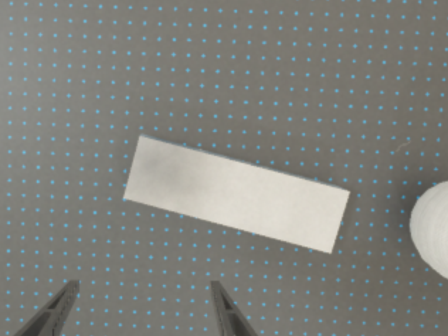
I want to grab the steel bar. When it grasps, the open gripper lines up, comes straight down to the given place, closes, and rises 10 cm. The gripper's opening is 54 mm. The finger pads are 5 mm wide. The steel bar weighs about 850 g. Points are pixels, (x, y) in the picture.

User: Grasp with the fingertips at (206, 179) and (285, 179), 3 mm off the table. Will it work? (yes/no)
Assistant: no
